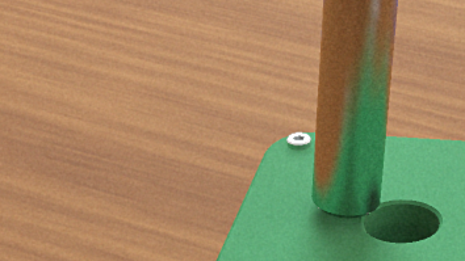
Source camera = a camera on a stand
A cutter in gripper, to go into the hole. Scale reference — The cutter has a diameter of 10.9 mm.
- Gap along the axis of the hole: 0.6 mm
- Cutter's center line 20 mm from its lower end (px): x=354, y=90
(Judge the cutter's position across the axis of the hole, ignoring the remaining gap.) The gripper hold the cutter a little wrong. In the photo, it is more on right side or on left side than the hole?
Left side
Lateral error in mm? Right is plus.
-8.8 mm
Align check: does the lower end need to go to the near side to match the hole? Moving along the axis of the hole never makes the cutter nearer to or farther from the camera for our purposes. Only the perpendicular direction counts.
Yes
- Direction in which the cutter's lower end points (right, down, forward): [-0.14, 0.85, 0.51]
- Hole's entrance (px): x=401, y=220
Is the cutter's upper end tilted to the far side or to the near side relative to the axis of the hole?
Far side
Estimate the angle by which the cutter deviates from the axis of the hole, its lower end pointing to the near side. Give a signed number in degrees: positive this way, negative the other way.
2.5
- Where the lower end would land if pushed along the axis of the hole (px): x=345, y=208
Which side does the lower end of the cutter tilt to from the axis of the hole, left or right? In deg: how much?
5.9° left
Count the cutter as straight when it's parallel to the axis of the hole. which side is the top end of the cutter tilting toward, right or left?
right
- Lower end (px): x=345, y=204
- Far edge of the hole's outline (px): x=400, y=201
